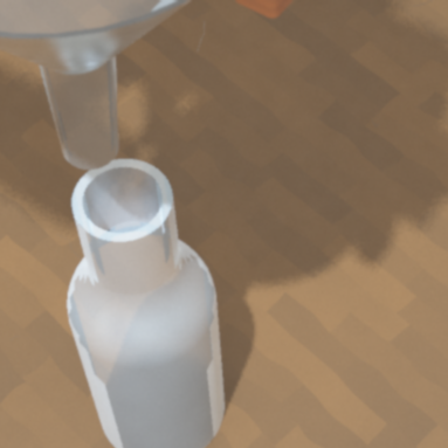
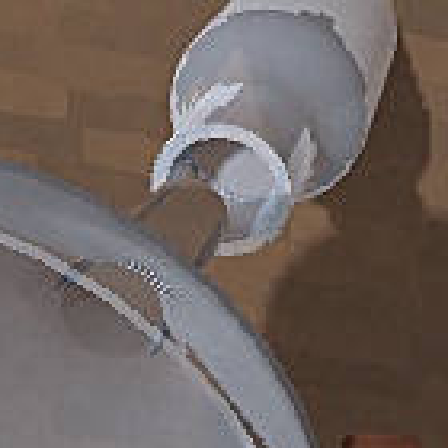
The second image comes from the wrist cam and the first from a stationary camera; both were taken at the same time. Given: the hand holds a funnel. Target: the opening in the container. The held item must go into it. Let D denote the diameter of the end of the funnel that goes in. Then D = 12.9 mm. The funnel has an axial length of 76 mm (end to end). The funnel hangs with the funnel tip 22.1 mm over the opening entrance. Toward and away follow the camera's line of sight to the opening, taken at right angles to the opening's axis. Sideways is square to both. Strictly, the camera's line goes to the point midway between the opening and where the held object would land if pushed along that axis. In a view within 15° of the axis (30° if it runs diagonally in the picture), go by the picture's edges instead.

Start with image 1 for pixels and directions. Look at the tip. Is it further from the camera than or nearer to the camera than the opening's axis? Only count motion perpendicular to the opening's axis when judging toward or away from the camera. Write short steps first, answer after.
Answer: Image 1: tip at [90, 146], opening at [122, 199]
Image 2: tip at [188, 215], opening at [221, 190]
Let g be the gap along the axis, d the offset away from image 1's camera, and s the offset to the right in image 1
s ≈ -3.9 mm
In image 1 it looks 10.6 mm out along the axis: 0.58 g + 0.82 d + 0.01 s = 10.6
In image 2 it looks -1.9 mm across the axis (right is positive): 0.98 d - 0.18 s = -1.9
Solving: g = 22.1 mm, d = -2.7 mm
So: nearer
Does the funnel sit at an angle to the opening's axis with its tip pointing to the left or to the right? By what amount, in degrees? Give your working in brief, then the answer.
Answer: Tip at [90, 146]
30 mm back along its center line: [74, 38]
If it were straight, that would be at [65, 33]
The difference has a component of 7.3 px to the right
At about 6.27 px/mm, that's 7.3 / 6.27 = 1.2 mm
Its rear end leans asin(1.2 / 30) = 2° that way, so its tip points to the left
So: 2 degrees left
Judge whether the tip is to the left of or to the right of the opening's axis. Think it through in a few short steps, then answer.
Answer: Tip at [90, 146], opening at [122, 199]
Gap along the axis ≈ 22.1 mm
Pushed straight in, it lands at [105, 213]
Its miss has a component of 19.6 px to the left
Scale that way ≈ 5.01 px/mm
Offset = 19.6 / 5.01 = 3.9 mm
So: left
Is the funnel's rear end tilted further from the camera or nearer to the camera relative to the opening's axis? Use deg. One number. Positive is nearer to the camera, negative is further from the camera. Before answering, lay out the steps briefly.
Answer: Tip at [90, 146]
30 mm back along its center line: [74, 38]
If it were straight, that would be at [65, 33]
The difference has a component of 6.1 px nearer to the camera
At about 4.64 px/mm, that's 6.1 / 4.64 = 1.3 mm
Its rear end leans asin(1.3 / 30) = 2° that way, so its tip points further from the camera
So: 2
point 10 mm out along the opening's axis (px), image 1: [116, 170]
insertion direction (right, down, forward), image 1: [-0.01, 0.51, 0.86]
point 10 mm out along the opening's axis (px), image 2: [206, 215]
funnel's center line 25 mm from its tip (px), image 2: [123, 297]
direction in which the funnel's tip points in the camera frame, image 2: [0.10, -0.38, 0.92]
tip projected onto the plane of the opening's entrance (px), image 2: [223, 160]
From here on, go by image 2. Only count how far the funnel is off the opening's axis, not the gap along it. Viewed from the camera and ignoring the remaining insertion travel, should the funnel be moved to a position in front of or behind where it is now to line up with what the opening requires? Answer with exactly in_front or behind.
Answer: behind
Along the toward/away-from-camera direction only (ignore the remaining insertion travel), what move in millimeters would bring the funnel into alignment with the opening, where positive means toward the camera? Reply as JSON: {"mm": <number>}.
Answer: {"mm": -4.3}
